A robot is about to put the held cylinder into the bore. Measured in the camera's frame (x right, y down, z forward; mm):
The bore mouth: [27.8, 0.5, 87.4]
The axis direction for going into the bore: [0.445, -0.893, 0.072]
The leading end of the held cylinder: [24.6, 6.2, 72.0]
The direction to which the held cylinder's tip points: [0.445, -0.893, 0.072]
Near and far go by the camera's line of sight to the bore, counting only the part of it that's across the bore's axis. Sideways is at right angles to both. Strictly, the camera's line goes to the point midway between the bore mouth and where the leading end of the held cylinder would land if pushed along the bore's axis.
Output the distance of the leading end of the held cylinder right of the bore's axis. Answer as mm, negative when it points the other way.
4.2
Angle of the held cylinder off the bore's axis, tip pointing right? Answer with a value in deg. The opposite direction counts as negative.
0
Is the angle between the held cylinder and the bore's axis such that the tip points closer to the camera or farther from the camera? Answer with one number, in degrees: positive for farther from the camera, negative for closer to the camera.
0
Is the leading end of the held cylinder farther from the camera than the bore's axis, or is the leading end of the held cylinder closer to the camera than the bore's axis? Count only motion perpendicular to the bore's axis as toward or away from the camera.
Closer
